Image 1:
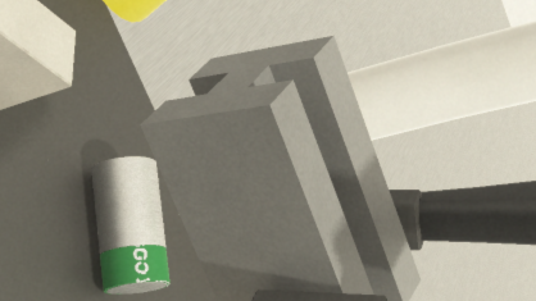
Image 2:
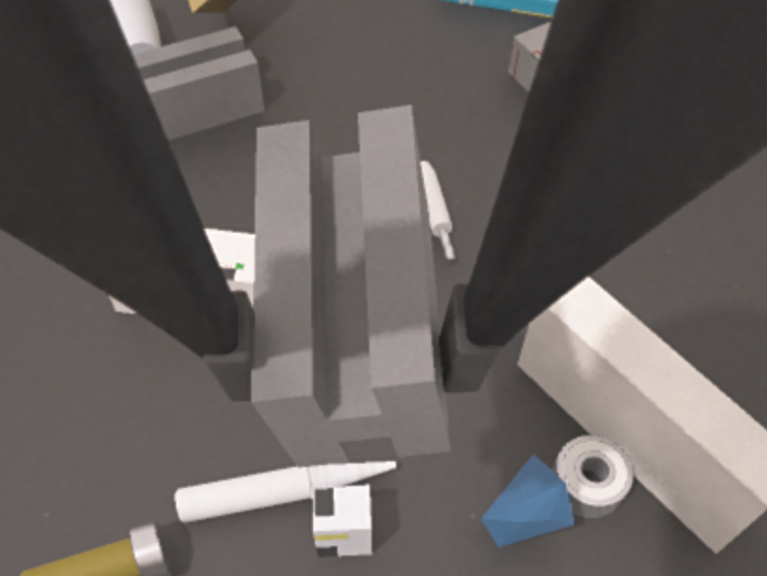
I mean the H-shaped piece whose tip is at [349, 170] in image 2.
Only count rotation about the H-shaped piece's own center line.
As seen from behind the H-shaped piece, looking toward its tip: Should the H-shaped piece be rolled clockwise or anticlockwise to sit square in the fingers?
clockwise
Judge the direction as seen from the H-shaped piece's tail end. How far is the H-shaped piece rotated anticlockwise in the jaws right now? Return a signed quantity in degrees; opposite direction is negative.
10
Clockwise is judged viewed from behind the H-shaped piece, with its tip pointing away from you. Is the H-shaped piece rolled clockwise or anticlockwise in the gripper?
anticlockwise
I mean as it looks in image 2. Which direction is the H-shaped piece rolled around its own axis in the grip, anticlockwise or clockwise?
anticlockwise
